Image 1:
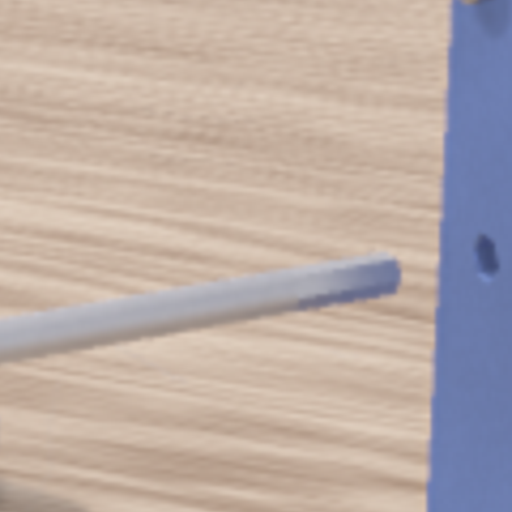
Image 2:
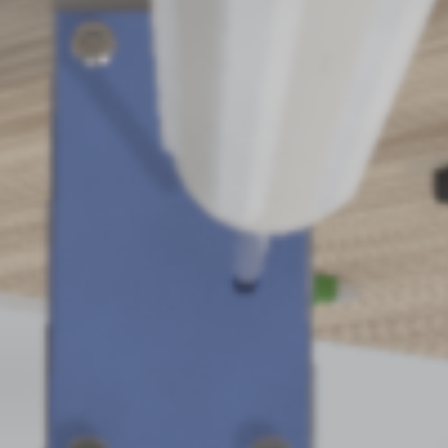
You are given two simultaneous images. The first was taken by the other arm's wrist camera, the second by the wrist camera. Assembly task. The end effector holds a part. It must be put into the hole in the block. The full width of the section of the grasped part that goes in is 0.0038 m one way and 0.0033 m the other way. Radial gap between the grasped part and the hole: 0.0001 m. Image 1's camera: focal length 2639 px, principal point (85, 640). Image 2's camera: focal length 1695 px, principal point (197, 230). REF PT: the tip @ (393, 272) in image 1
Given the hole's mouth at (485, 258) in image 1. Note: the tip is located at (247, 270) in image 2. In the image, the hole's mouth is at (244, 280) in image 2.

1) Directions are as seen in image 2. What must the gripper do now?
It's lined up and straight, so slide it straight in.
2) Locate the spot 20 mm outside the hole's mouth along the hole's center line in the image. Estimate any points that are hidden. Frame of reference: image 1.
(279, 293)
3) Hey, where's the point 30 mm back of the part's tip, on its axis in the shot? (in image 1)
(70, 329)
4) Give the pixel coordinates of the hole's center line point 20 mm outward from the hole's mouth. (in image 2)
(249, 254)
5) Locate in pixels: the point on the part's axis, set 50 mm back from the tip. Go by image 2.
(261, 185)
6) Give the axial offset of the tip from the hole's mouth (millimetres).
9.1 mm
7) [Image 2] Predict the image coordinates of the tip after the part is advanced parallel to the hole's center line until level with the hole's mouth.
(245, 281)
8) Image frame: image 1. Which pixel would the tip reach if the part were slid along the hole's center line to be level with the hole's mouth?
(485, 256)
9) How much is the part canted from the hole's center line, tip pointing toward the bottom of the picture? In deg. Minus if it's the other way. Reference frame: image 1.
-0.3
